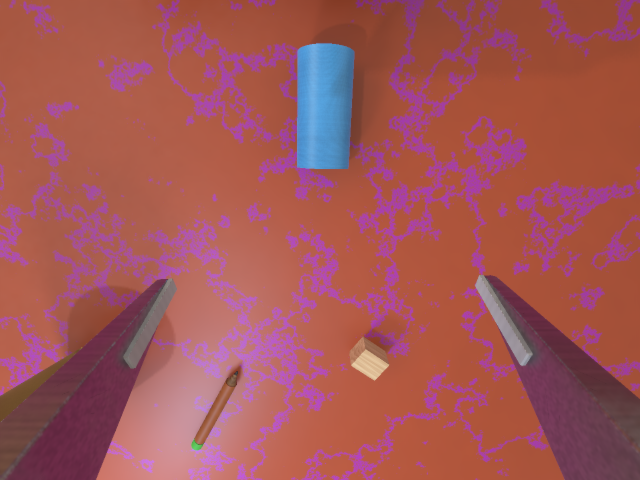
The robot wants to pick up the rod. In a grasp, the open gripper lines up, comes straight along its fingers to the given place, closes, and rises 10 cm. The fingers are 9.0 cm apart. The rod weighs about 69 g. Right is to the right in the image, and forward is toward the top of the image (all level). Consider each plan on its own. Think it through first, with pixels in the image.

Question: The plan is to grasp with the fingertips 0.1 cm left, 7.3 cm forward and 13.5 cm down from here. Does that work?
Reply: Open fingertips: (255, 96) and (392, 94)
Their height above the table: 2.3 cm
Way in: clear.
The fingers overlap it by 1.5 cm from their tips.
Width at the pads: 3.4 cm
Once gripped, the pads press on it about 15° from head-on.
Weight: about 69 g
Center of mass: (324, 113)
The pads can hold that.
Answer: Yes

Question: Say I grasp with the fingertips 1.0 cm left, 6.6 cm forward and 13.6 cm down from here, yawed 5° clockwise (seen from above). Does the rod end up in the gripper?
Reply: Open fingertips: (242, 102) and (377, 112)
Their height above the table: 2.3 cm
Way in: clear.
The fingers overlap it by 1.6 cm from their tips.
Width at the pads: 3.5 cm
Once gripped, the pads press on it about 15° from head-on.
Weight: about 69 g
Center of mass: (324, 113)
The pads can hold that.
Answer: Yes

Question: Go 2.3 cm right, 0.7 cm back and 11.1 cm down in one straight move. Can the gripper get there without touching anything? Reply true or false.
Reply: Path of the gripper's tip: (324, 281) to (359, 223)
Height above the table: 15.8 cm to 4.8 cm
Nothing is in the way.
Answer: true

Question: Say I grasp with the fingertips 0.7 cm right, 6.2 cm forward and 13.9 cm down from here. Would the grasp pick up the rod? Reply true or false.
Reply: Open fingertips: (268, 114) and (401, 112)
Their height above the table: 1.9 cm
Way in: clear.
The fingers overlap it by 1.9 cm from their tips.
Width at the pads: 3.6 cm
Once gripped, the pads press on it head-on.
Weight: about 69 g
Center of mass: (324, 113)
The pads can hold that.
Answer: true

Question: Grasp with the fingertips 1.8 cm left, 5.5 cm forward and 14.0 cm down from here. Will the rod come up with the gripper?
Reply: Open fingertips: (232, 125) and (363, 123)
Their height above the table: 1.9 cm
Way in: clear.
The fingers overlap it by 2.0 cm from their tips.
Width at the pads: 3.6 cm
Once gripped, the pads press on it about 5° from head-on.
Weight: about 69 g
Center of mass: (324, 113)
The pads can hold that.
Answer: Yes
